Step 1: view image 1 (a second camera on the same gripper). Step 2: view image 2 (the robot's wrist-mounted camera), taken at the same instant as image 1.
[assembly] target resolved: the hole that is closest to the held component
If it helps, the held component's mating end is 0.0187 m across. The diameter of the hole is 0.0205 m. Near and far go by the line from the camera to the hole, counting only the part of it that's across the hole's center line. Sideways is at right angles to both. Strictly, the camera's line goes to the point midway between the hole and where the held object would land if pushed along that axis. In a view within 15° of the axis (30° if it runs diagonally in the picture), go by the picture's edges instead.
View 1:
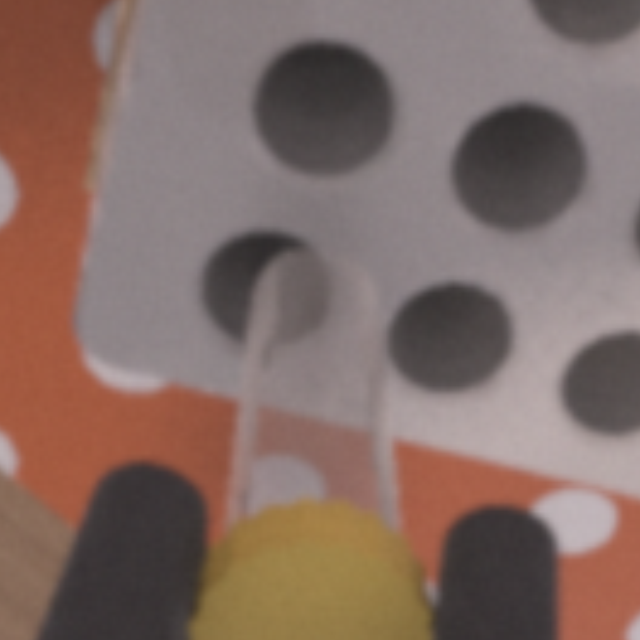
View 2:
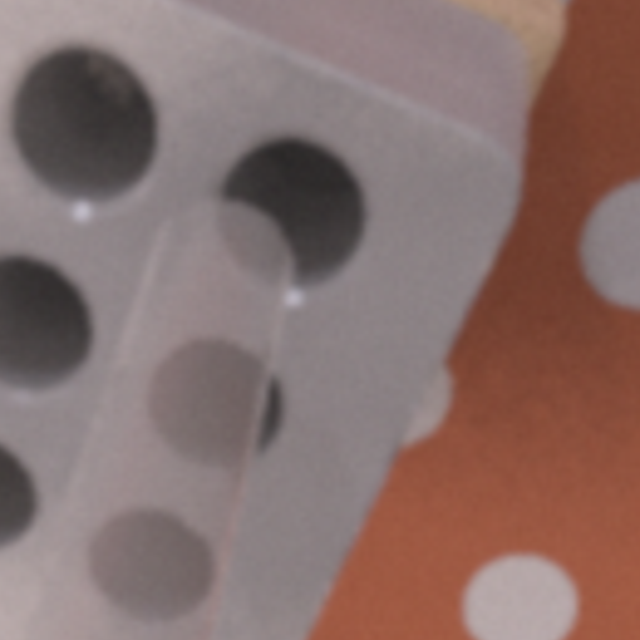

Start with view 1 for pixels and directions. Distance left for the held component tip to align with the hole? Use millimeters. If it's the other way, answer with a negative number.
7.2
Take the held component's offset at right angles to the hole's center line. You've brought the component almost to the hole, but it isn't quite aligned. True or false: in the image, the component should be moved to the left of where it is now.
True
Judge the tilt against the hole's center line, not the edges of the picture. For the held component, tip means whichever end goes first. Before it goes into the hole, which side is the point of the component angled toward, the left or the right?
It's angled toward the right.
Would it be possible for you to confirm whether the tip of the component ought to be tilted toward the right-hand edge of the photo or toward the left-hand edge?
It ought to be tilted toward the left-hand edge.
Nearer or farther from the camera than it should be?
nearer
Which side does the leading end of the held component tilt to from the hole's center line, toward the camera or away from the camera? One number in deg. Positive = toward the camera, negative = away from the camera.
-11
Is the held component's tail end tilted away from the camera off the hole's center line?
no
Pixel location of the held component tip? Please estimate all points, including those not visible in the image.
[315, 306]
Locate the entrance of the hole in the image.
[267, 295]
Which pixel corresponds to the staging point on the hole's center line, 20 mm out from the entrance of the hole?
[267, 364]
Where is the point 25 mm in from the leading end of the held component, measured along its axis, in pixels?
[314, 367]
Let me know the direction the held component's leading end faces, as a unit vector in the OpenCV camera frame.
[-0.06, -0.49, 0.87]
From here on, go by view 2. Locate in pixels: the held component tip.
[224, 261]
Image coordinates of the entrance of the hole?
[289, 219]
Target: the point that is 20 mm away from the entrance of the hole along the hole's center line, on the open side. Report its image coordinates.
[266, 272]
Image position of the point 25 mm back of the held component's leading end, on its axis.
[193, 369]
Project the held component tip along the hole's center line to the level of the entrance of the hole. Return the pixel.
[235, 238]
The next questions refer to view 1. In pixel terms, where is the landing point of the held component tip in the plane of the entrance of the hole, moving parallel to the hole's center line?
[313, 276]
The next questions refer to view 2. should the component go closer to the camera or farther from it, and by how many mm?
closer to the camera, 5.6 mm
